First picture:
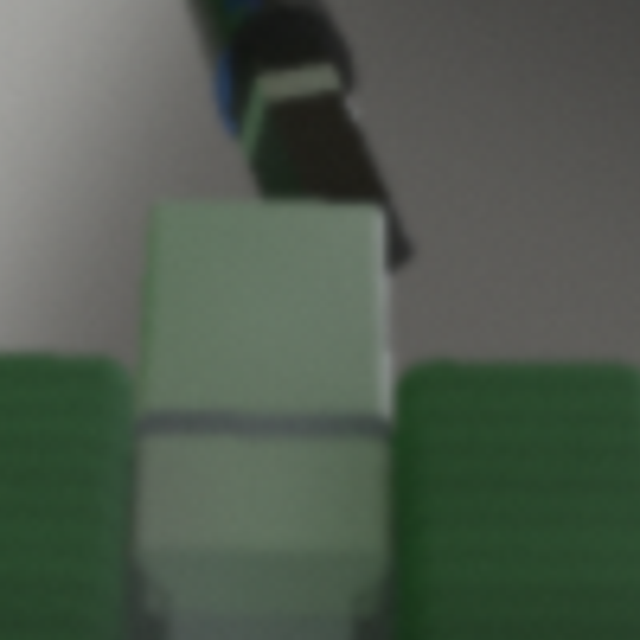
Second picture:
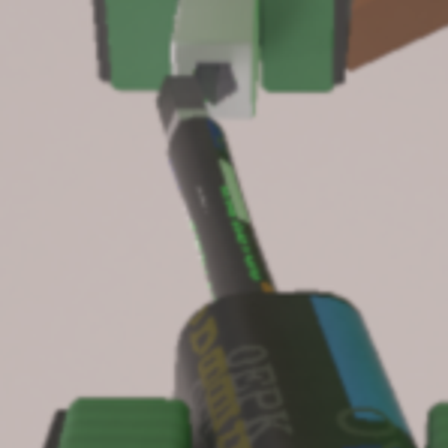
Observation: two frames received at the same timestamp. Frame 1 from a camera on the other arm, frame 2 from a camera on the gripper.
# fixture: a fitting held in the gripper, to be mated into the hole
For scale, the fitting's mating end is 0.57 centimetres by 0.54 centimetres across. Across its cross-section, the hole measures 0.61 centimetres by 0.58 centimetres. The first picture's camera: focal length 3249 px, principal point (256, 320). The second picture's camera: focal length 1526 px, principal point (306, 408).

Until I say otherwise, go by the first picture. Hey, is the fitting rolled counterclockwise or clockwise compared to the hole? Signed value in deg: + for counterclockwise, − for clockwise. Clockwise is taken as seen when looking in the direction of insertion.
-5
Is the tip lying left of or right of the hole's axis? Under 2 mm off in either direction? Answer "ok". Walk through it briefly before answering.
Tip at (354, 249), hole at (265, 297)
Gap along the axis ≈ 3.4 mm
Pushed straight in, it lands at (355, 293)
Its miss has a component of 90.0 px right
Scale that way ≈ 23.37 px/mm
Offset = 90.0 / 23.37 = 3.9 mm
Answer: Right
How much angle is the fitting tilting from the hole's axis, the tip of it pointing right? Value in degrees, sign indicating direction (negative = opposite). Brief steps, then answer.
Tip at (354, 249)
10 mm back along its center line: (304, 131)
If it were straight, that would be at (351, 131)
The difference has a component of 46.6 px left
At about 21.67 px/mm, that's 46.6 / 21.67 = 2.2 mm
Its tail end leans asin(2.2 / 10) = 13° that way, so its tip points right
Answer: +13
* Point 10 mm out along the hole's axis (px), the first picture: (267, 174)
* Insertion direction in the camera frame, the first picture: [-0.01, 0.56, -0.83]
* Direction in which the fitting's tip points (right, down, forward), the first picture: [0.20, 0.56, -0.80]
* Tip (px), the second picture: (179, 92)
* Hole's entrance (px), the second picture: (213, 82)
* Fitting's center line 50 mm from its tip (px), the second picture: (256, 332)
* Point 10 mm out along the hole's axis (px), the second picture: (208, 121)
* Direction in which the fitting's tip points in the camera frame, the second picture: [-0.21, -0.60, 0.77]
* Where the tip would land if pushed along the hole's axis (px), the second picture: (181, 79)
